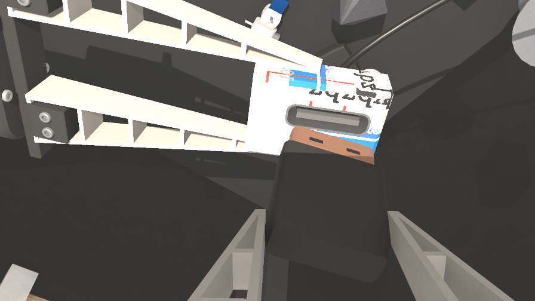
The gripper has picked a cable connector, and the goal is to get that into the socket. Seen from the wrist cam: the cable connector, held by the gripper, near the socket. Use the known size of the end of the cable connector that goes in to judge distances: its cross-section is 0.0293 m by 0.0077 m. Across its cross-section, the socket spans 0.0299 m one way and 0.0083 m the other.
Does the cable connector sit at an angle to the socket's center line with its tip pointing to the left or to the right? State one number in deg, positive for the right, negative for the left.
4

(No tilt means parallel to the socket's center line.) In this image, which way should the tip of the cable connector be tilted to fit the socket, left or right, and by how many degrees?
Left, 4 degrees

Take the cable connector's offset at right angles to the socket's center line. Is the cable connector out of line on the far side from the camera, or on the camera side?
On the far side from the camera, 0.8 mm.

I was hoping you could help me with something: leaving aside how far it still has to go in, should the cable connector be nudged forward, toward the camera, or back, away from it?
forward

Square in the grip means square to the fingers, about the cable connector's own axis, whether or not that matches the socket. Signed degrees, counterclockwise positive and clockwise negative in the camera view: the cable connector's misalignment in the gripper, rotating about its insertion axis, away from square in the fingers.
-15°

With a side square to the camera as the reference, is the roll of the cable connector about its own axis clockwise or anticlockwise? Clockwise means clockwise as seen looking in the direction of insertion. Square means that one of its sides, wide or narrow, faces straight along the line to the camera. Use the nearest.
Clockwise

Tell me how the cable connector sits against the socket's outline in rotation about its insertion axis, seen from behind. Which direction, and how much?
Clockwise, 8 degrees

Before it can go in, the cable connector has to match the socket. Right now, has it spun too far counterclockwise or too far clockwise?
clockwise

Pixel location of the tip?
(331, 144)

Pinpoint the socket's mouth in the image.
(327, 120)

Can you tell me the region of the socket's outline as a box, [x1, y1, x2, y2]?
[287, 106, 368, 133]

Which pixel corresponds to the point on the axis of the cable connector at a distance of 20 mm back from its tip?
(329, 182)

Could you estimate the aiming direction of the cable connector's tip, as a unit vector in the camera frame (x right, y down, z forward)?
[0.13, -0.59, 0.80]

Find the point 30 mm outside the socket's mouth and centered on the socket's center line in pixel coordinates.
(331, 171)

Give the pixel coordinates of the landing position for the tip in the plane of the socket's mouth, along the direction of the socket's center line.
(329, 121)
